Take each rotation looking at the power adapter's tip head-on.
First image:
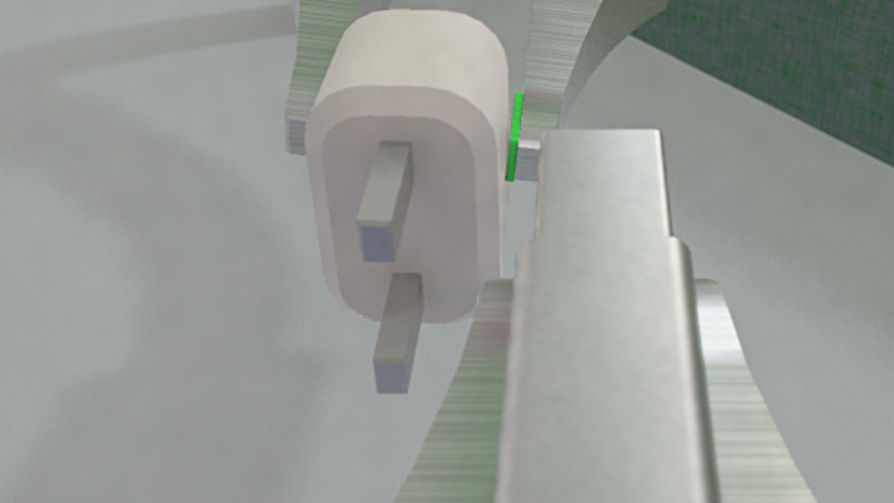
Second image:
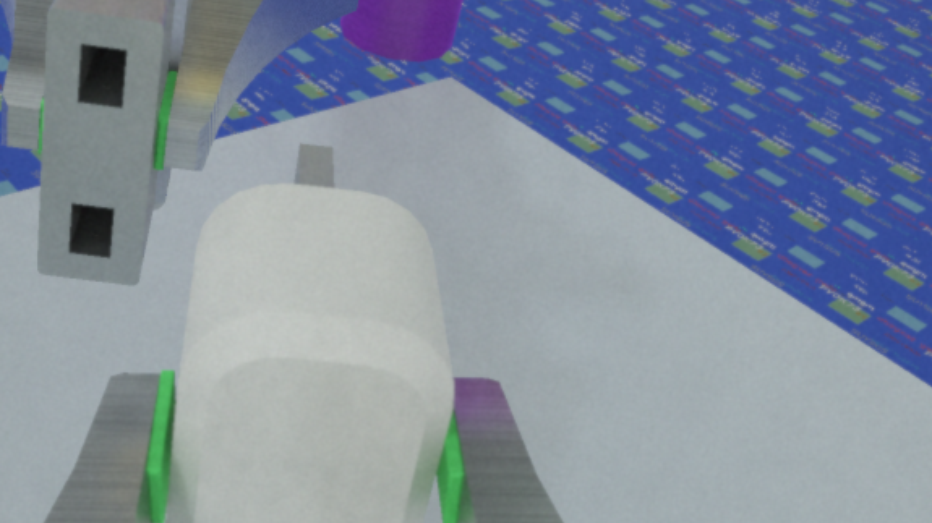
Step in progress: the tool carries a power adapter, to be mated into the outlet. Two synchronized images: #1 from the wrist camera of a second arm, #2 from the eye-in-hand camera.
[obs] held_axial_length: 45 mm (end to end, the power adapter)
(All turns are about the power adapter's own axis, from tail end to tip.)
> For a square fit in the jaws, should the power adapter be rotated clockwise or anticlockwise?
Clockwise
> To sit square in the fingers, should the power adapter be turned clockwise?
Yes
